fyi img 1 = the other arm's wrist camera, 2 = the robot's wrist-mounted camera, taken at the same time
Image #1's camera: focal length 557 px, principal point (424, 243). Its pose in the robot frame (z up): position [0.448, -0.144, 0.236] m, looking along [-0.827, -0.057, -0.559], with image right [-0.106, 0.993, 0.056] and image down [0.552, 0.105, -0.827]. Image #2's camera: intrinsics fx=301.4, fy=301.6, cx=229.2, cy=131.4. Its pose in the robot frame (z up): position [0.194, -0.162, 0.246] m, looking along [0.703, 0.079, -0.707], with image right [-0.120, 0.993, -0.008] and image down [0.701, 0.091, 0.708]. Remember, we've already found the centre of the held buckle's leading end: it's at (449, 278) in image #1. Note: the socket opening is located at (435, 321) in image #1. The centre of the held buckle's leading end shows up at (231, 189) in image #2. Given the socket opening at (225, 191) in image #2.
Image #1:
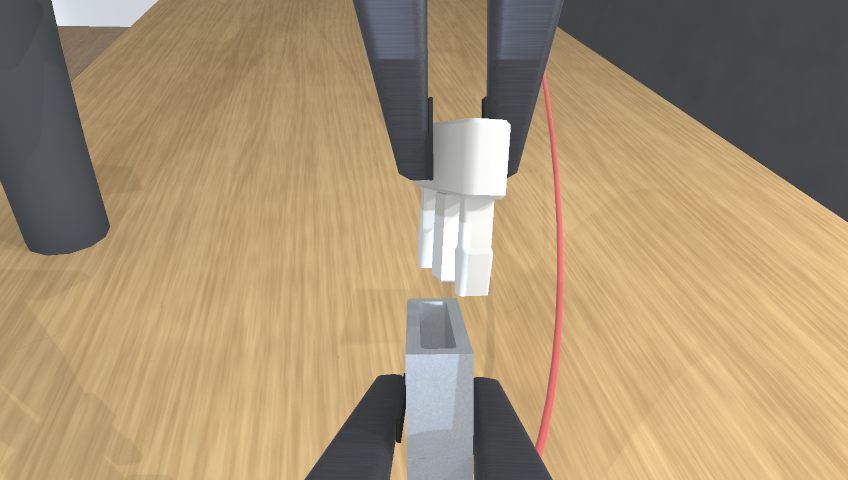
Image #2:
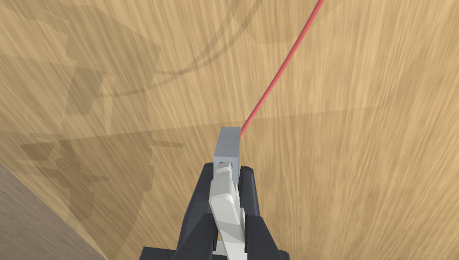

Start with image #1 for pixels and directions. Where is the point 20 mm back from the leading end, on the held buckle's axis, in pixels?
(453, 200)
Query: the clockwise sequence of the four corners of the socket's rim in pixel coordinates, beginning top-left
(418, 301), (446, 301), (456, 348), (420, 349)
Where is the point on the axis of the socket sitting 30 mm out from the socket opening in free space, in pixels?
(434, 199)
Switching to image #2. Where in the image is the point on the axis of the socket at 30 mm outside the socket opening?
(220, 222)
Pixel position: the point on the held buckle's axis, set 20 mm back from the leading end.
(231, 210)
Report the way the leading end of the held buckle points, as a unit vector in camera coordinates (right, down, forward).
[0.00, -0.35, 0.94]
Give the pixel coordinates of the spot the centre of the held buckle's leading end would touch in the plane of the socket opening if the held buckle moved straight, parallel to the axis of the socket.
(232, 181)
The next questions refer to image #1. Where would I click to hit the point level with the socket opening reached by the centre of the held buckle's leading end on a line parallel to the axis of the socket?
(449, 313)
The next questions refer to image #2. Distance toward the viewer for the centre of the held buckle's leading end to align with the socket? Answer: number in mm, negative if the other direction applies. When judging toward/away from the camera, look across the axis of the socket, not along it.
-7.3
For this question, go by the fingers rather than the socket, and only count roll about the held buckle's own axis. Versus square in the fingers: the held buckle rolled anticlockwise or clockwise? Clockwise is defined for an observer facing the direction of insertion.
Anticlockwise
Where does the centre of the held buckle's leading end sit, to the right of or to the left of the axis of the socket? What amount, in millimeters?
3.3 mm right
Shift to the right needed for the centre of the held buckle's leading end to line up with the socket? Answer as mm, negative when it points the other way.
-3.3
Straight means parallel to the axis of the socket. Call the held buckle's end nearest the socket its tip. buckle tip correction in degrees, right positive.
3
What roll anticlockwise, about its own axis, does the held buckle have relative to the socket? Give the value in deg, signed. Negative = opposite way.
16
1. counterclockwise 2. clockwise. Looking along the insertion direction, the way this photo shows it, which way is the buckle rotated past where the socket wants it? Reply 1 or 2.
1
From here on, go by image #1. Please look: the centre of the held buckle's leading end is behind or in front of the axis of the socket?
Behind
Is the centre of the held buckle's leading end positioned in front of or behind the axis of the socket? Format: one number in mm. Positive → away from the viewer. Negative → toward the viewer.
7.1
